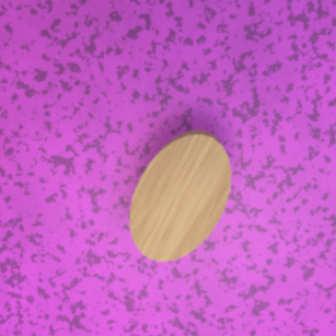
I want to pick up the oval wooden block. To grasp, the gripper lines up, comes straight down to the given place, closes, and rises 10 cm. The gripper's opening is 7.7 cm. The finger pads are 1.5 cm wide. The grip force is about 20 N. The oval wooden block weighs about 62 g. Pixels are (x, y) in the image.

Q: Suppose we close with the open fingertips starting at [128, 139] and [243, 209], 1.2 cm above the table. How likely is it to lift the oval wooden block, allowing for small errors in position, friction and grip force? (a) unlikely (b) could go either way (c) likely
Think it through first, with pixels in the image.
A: Way in: clear.
The fingers overlap it by 2.7 cm from their tips.
Width at the pads: 4.6 cm
Once gripped, the pads press on it head-on.
Weight: about 62 g
Center of mass: [181, 192], 0.9 cm horizontally from the middle of where it's gripped
The pads can hold that.
Answer: c
